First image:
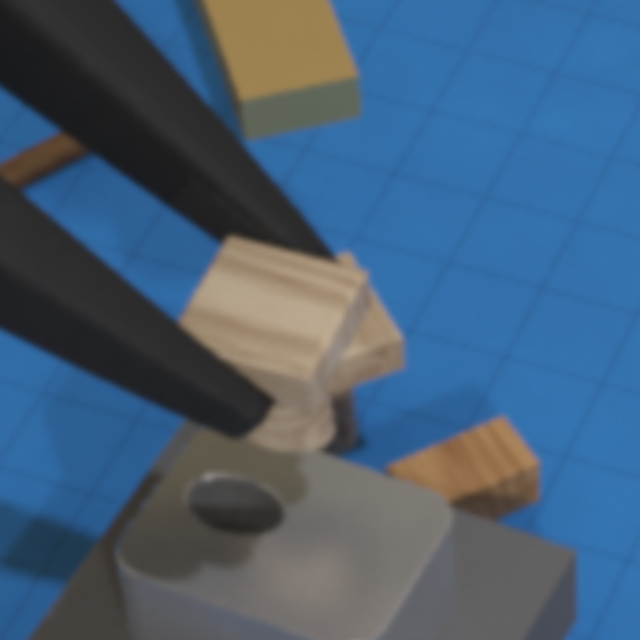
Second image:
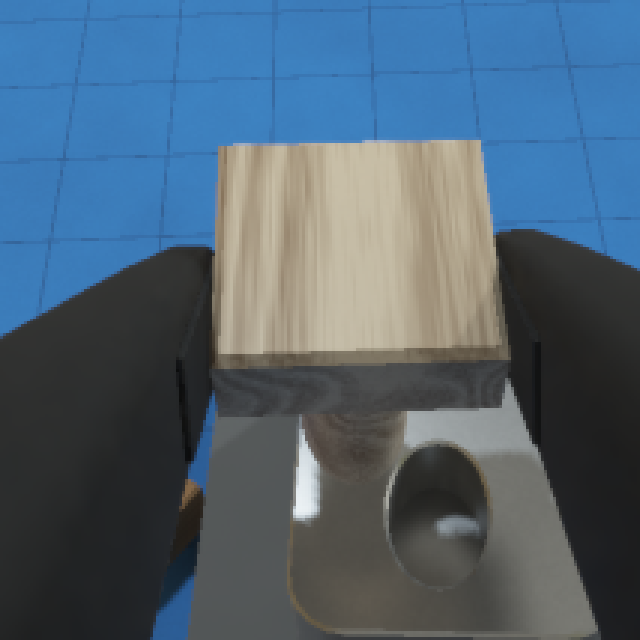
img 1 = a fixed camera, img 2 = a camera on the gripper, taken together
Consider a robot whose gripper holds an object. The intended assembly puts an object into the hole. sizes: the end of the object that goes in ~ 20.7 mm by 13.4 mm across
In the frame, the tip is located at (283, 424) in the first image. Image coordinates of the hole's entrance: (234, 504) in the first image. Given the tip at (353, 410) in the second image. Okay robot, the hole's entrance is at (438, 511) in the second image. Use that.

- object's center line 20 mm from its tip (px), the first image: (274, 357)
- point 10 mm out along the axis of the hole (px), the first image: (230, 471)
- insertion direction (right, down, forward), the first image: [-0.01, 0.63, 0.77]
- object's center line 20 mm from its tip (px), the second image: (354, 323)
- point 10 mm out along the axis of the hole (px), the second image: (440, 478)
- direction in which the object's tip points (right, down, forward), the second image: [-0.02, 0.60, 0.80]
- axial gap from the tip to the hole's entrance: 15.7 mm
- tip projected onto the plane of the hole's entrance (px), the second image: (357, 466)
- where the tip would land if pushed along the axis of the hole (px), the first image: (289, 476)
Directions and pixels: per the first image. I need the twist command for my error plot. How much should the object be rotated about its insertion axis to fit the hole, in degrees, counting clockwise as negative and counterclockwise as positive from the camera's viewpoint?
-5°
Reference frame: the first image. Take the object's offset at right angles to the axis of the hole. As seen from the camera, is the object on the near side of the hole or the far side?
far
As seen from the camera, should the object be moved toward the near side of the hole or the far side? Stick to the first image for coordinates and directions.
near
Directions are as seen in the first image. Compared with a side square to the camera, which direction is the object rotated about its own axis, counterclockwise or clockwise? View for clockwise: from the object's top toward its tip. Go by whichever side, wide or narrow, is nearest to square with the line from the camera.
clockwise
